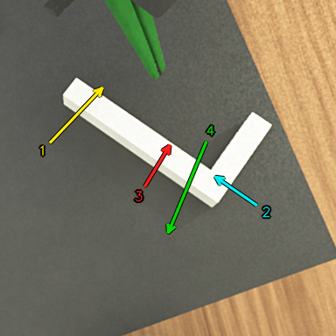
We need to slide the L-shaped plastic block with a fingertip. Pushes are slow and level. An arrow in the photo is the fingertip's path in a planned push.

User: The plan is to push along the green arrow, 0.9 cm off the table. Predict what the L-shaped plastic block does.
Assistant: It slides, and turns clockwise by about 35° (seen from above).
